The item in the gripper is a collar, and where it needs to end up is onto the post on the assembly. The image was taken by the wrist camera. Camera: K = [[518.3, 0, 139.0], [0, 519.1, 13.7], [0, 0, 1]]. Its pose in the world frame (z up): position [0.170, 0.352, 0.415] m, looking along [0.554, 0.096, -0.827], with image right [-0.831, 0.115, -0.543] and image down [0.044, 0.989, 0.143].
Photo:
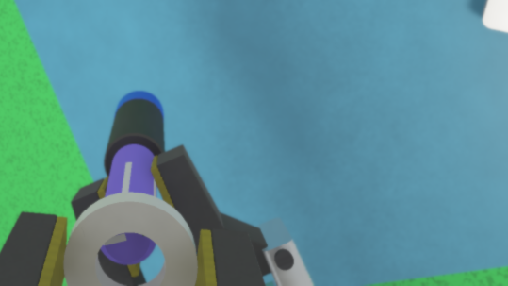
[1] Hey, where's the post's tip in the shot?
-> (126, 240)
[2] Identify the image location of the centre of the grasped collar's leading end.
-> (131, 253)
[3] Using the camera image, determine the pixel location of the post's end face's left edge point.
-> (103, 238)
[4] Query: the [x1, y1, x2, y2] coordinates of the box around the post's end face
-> [104, 218, 149, 262]
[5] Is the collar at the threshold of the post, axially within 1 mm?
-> no
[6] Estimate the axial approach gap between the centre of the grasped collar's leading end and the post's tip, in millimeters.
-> 3 mm
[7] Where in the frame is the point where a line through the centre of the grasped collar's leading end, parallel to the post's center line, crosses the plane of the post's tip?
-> (132, 245)
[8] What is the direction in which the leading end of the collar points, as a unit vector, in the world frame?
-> [0.52, 0.02, -0.85]
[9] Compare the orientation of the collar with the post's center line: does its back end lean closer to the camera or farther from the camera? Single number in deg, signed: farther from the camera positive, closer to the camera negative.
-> -1
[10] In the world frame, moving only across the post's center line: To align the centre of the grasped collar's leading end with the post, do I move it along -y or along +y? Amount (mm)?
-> -y, 1 mm
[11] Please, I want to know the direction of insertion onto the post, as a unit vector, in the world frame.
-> [0.52, 0.00, -0.85]
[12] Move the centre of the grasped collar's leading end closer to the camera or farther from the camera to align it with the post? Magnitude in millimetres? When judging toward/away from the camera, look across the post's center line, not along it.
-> closer, 1 mm
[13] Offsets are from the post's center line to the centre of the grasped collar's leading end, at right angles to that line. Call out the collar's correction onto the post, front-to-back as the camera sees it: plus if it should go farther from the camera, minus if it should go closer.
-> -1 mm
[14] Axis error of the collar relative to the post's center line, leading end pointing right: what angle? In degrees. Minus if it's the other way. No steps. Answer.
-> 0
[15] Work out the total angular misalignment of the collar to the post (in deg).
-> 1 degree
